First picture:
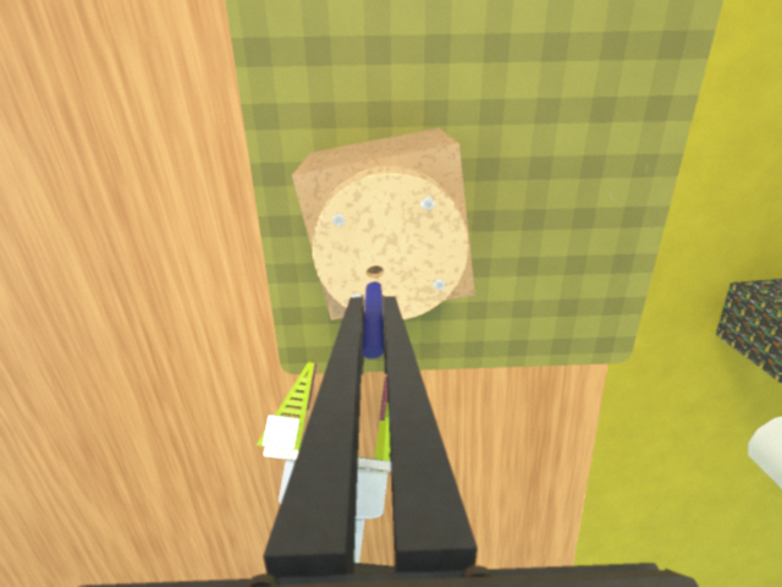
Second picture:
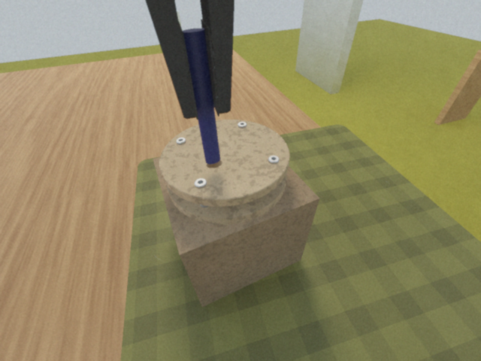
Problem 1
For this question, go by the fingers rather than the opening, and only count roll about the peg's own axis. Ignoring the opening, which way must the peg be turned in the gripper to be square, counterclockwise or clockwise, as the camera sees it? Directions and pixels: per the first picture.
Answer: It must be turned clockwise in the gripper.
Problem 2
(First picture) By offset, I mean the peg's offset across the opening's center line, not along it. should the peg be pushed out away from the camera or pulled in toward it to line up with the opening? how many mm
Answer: pulled in toward the camera, 5 mm
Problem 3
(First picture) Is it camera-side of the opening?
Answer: No.
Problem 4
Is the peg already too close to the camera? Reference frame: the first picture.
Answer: No
